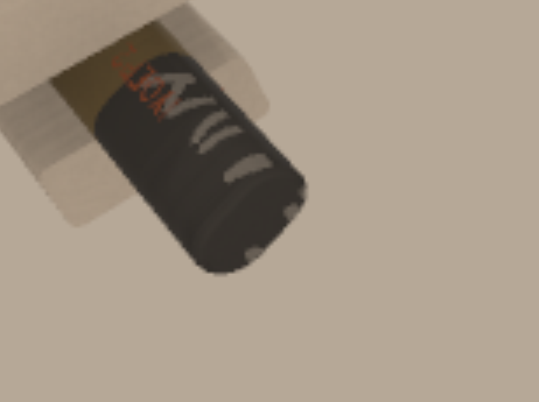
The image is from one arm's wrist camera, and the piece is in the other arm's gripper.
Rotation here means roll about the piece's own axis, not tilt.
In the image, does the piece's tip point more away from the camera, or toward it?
Toward

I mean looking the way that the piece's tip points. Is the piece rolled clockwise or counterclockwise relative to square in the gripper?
Clockwise

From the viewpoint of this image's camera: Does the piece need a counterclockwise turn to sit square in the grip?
No
